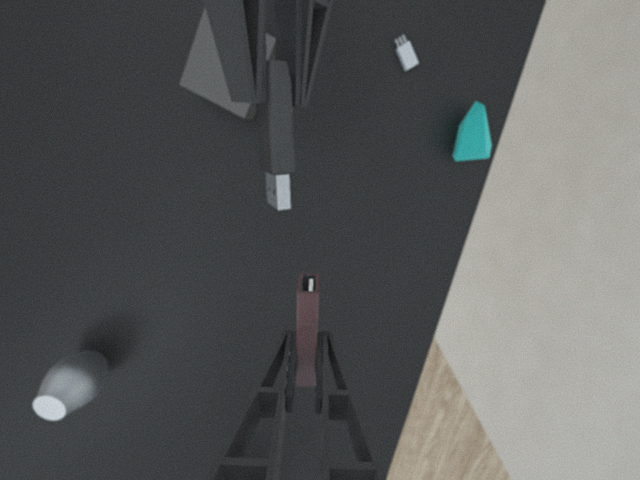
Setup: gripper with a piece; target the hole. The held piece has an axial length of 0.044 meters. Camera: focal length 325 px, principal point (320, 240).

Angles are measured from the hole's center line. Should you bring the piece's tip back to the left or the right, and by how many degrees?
The left, 2°
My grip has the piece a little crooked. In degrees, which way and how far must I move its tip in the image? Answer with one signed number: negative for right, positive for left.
2°
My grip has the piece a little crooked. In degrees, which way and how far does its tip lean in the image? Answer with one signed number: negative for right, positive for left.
-2°
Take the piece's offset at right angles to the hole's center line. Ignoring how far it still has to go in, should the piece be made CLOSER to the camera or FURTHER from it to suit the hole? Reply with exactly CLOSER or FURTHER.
CLOSER
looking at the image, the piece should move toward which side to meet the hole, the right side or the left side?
the right side
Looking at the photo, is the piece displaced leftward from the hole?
Yes
